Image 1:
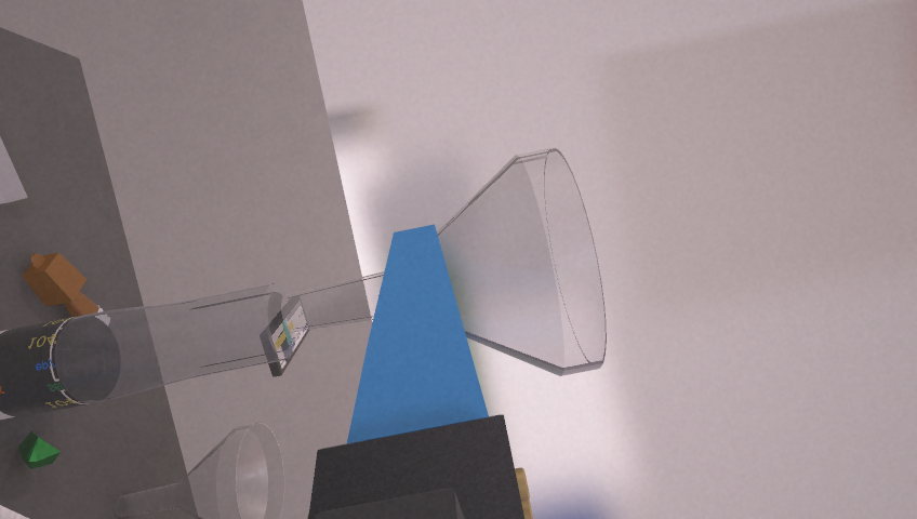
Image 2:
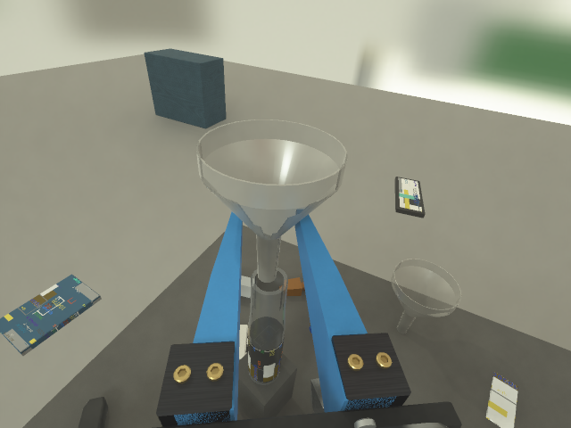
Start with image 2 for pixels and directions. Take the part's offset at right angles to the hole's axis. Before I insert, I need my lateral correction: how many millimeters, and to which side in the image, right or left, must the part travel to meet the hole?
2 mm, right
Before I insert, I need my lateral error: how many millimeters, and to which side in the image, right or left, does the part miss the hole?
2 mm, left
